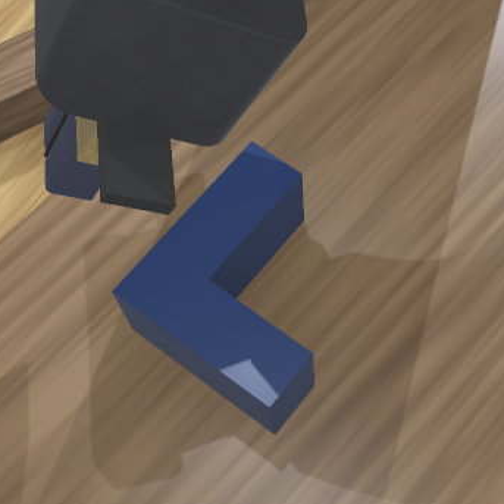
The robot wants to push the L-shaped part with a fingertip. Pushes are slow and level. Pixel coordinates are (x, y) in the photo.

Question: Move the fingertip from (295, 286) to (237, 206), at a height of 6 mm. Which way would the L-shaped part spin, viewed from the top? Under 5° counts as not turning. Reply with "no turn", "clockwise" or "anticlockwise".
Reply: anticlockwise
